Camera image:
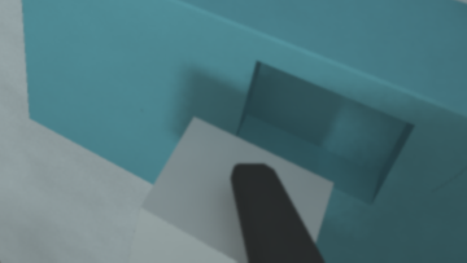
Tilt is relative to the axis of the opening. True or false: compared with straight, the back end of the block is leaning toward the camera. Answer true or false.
true
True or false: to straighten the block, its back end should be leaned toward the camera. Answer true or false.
false
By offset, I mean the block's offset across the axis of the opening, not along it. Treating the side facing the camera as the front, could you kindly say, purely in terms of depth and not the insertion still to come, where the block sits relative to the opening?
Behind it
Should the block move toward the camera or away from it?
toward
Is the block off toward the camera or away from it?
away
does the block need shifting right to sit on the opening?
yes
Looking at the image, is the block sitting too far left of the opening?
Yes
